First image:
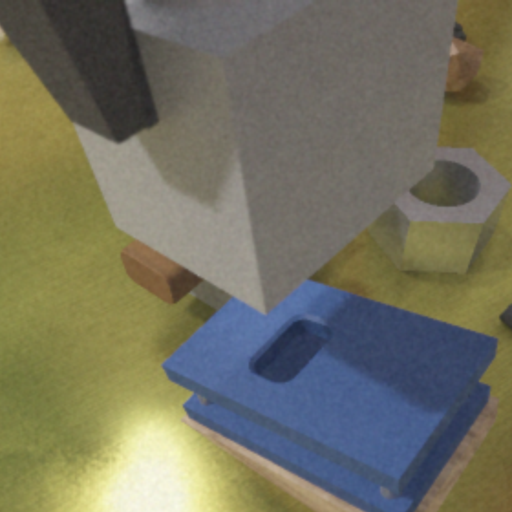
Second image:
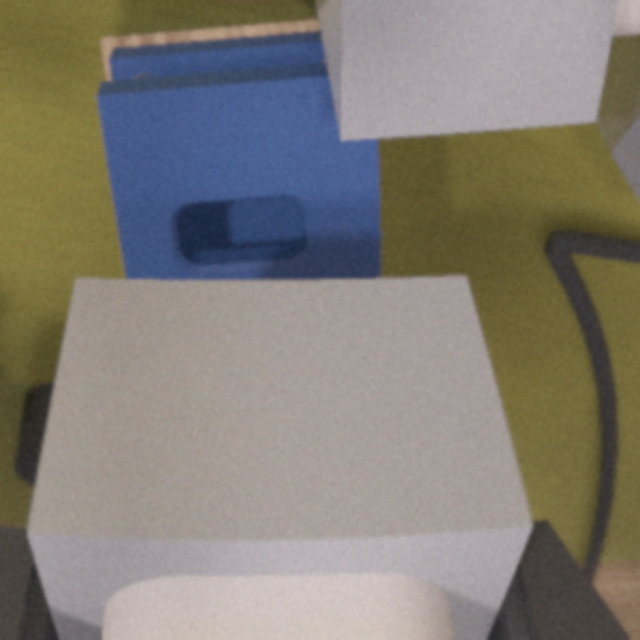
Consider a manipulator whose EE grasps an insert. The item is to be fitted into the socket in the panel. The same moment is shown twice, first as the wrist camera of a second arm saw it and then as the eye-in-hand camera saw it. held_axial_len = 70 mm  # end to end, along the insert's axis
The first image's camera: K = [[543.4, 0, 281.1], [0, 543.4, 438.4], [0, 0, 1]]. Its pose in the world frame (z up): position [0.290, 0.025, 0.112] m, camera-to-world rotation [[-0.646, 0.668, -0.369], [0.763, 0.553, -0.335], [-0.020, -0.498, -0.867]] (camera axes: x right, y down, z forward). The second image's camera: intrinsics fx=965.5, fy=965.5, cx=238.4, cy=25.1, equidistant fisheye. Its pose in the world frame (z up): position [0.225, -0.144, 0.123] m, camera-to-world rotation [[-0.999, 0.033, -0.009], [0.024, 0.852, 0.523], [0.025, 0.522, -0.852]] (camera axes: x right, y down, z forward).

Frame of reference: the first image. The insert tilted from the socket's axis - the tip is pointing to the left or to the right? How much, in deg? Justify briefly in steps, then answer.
Tip at [282, 263]
30 mm back along its center line: [265, 124]
If it were straight, that would be at [249, 119]
The difference has a component of 14.0 px to the right
At about 5.75 px/mm, that's 14.0 / 5.75 = 2.4 mm
Its tail end leans asin(2.4 / 30) = 5° that way, so its tip points to the left
Answer: 5° left
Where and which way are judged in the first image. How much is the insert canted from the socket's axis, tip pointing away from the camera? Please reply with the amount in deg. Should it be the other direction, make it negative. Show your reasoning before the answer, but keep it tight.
Tip at [282, 263]
30 mm back along its center line: [265, 124]
If it were straight, that would be at [249, 119]
The difference has a component of 7.8 px nearer to the camera
At about 2.39 px/mm, that's 7.8 / 2.39 = 3.3 mm
Its tail end leans asin(3.3 / 30) = 6° that way, so its tip points further from the camera
Answer: +6
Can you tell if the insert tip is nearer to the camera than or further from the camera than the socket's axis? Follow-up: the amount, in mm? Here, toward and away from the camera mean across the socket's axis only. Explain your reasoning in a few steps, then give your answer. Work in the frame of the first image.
The first image: tip at [282, 263], socket at [292, 346]
The second image: tip at [266, 308], socket at [242, 235]
Let g be the gap along the axis, d the offset away from the first image's camera, and s the offset to the right in the first image
s ≈ 2.3 mm
In the first image it looks 18.0 mm out along the axis: 0.74 g + 0.67 d - 0.01 s = 18.0
In the second image it looks 11.1 mm out along the axis: 0.52 g - 0.65 d + 0.55 s = 11.1
Solving: g = 22.1 mm, d = 2.5 mm
Answer: 2.5 mm further
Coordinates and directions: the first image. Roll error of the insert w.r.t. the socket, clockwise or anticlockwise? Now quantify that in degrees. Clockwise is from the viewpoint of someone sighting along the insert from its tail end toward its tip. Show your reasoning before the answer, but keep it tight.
Across its tip, its midline runs from [251, 289] to [312, 238]
Matched to the socket, that would run from [254, 291] to [309, 237]
So it's rolled about 5° clockwise
Answer: 5° clockwise
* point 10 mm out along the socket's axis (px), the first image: [284, 315]
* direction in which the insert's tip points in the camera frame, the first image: [0.10, 0.53, 0.84]
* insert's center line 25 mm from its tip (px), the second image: [270, 439]
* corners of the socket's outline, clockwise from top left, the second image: [173, 208], [304, 197], [308, 260], [182, 270]
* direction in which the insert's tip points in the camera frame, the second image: [0.00, -0.45, 0.89]
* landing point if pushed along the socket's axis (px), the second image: [262, 232]
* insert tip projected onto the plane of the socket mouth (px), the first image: [299, 338]
